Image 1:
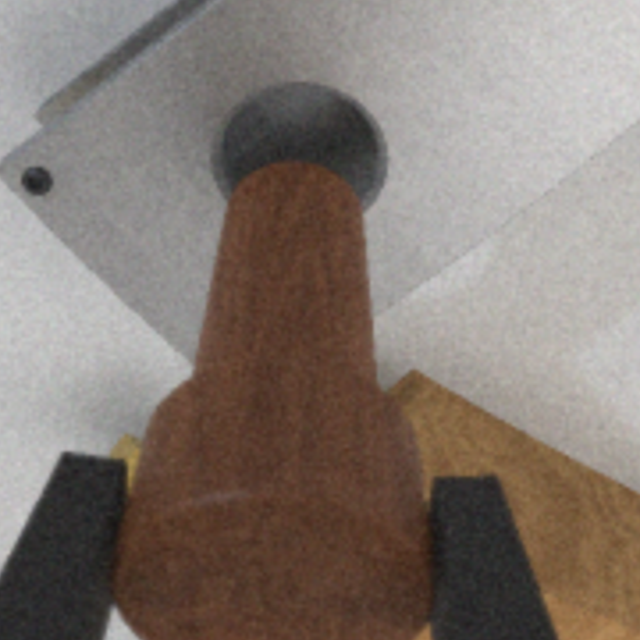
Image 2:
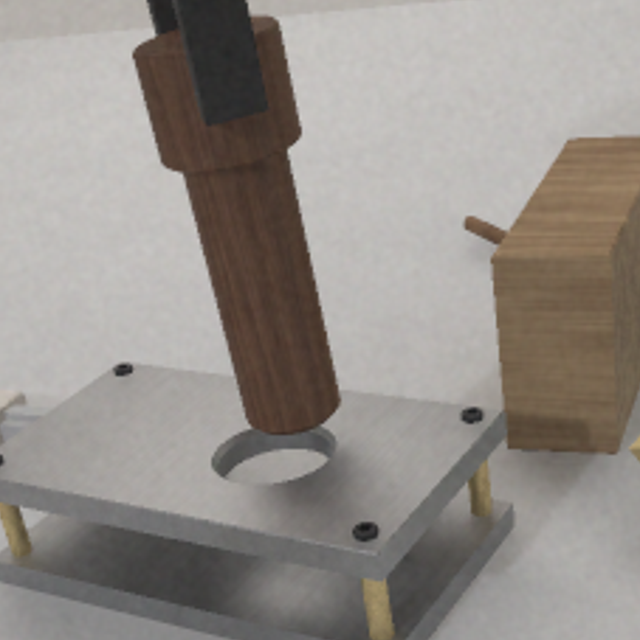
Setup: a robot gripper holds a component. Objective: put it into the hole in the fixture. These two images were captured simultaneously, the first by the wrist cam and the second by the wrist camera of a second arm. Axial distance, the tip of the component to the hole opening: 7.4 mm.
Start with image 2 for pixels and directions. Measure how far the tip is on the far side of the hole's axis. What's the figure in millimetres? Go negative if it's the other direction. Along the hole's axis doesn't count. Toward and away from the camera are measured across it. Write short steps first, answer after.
Image 2: tip at [295, 416], hole at [273, 452]
Image 1: tip at [294, 216], hole at [299, 161]
Let g be the gap along the axis, d the offset away from image 2's camera, and s the offset to the right in image 2
s ≈ 6.1 mm
In image 2 it looks 6.9 mm out along the axis: 0.88 g + 0.47 d - 0.01 s = 6.9
In image 1 it looks -0.1 mm across the axis (right is positive): 0.99 d - 0.14 s = -0.1
Solving: g = 7.5 mm, d = 0.8 mm
Answer: 0.8
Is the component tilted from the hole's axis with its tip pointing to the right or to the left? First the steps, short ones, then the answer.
Tip at [295, 416]
50 mm back along its center line: [243, 197]
If it were straight, that would be at [255, 195]
The difference has a component of 11.7 px to the left
At about 5.02 px/mm, that's 11.7 / 5.02 = 2.3 mm
Its back end leans asin(2.3 / 50) = 3° that way, so its tip points to the right
Answer: right
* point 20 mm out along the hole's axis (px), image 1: [294, 221]
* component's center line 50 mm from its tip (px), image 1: [283, 404]
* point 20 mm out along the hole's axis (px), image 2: [258, 371]
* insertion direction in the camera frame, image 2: [0.14, 0.85, 0.51]
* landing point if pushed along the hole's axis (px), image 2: [300, 445]
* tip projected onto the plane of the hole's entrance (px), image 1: [296, 195]
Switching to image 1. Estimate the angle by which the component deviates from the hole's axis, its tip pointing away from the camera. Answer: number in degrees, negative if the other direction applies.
3
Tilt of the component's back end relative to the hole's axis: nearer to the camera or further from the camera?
nearer
